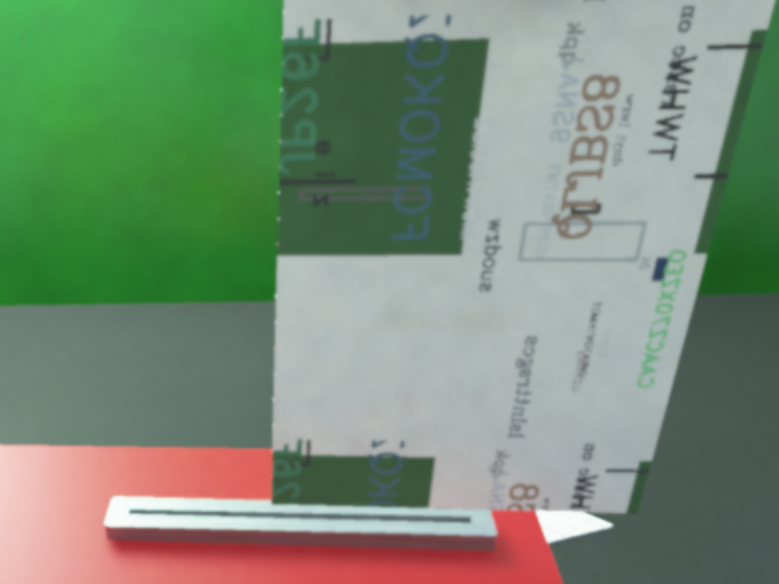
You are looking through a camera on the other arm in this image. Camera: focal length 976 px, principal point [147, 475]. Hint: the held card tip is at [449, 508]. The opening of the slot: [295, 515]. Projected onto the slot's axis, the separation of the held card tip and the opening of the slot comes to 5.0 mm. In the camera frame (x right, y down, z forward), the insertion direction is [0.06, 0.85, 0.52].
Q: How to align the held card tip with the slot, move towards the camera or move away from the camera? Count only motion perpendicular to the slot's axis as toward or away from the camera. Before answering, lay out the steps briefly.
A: Leading end at [449, 508], slot at [295, 515]
Gap along the axis ≈ 5.0 mm
Pushed straight in, it lands at [446, 535]
Its miss has a component of 7.6 px towards the camera
Scale that way ≈ 3.55 px/mm
Offset = 7.6 / 3.55 = 2.1 mm
=> Away

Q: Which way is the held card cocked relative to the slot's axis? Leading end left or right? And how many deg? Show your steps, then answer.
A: Leading end at [449, 508]
50 mm back along its center line: [497, 176]
If it were straight, that would be at [490, 175]
The difference has a component of 7.0 px right
At about 8.4 px/mm, that's 7.0 / 8.4 = 0.8 mm
Its back end leans asin(0.8 / 50) = 1° that way, so its leading end points left
=> Left, 1°

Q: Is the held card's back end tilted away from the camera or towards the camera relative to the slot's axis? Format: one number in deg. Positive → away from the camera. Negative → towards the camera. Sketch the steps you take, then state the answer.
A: If it were straight, the held card would be seen about 57° from end-on
It's seen about 57° from end-on
Its back end leans 57 - 57 = 0°
=> 0

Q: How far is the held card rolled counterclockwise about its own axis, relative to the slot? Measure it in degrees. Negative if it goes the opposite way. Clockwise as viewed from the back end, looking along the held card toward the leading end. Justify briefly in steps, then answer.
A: Across its leading end, its midline runs from [279, 504] to [626, 512]
Matched to the slot, that would run from [279, 502] to [627, 514]
So it's rolled about 1° counterclockwise
=> 1

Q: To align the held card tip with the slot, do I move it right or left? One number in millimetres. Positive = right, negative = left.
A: -23.4

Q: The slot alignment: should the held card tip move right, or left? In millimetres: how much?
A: Left, 23.4 mm
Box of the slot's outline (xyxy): [130, 508, 468, 523]
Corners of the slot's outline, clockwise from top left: [132, 508], [467, 516], [468, 523], [130, 514]
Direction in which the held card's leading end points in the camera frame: [0.05, 0.85, 0.53]
